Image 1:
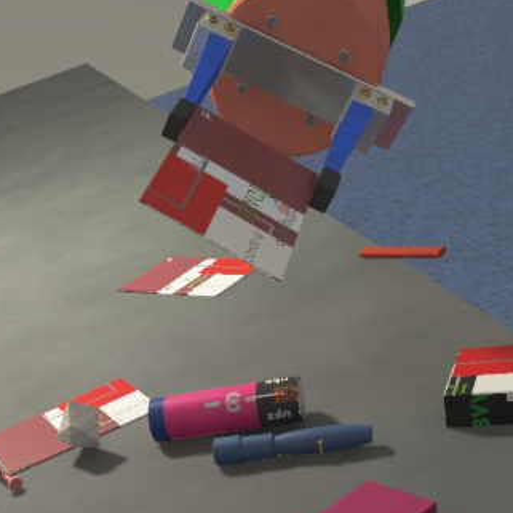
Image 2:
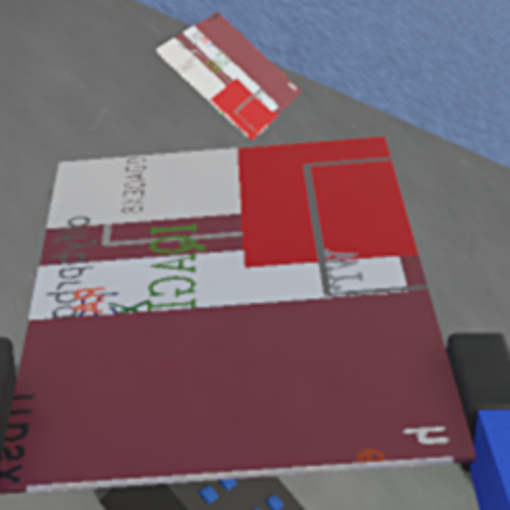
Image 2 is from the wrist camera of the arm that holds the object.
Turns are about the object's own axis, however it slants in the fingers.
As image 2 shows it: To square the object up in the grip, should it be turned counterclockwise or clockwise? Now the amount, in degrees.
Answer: clockwise, 4°
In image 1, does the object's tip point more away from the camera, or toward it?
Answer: toward
